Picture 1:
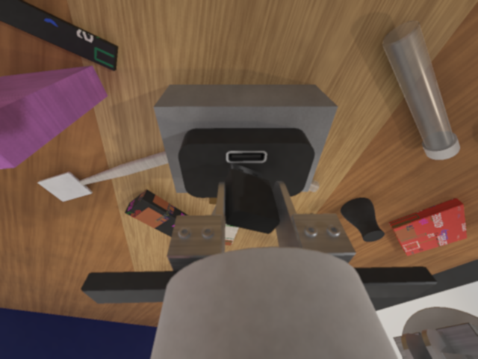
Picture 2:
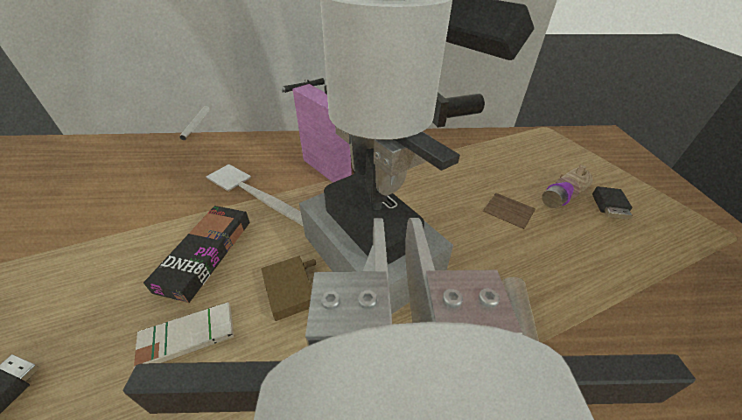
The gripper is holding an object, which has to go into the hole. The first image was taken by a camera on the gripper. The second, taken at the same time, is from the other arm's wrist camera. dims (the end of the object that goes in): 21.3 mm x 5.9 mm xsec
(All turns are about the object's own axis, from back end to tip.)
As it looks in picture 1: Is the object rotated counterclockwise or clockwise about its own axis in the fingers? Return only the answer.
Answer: Clockwise

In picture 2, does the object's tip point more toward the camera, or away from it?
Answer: Away
